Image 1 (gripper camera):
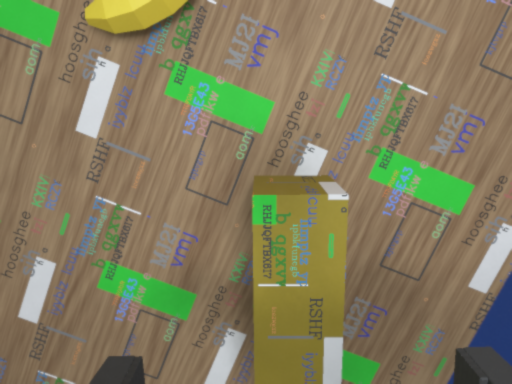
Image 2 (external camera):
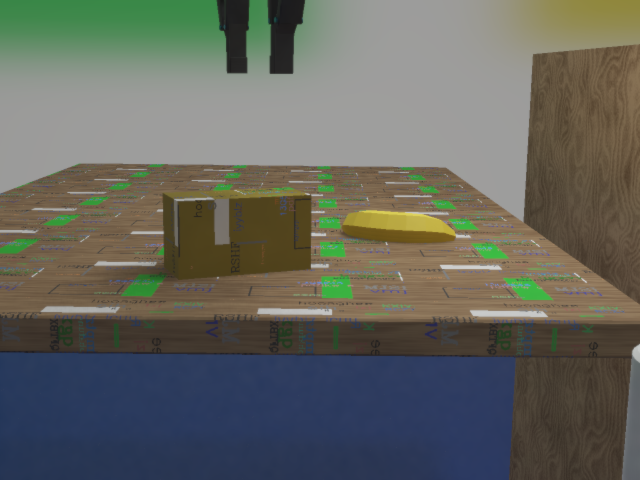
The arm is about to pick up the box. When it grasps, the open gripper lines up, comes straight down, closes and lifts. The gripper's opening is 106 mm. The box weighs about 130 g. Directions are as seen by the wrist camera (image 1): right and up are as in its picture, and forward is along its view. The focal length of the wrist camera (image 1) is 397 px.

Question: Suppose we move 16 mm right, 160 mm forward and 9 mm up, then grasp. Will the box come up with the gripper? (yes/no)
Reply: yes
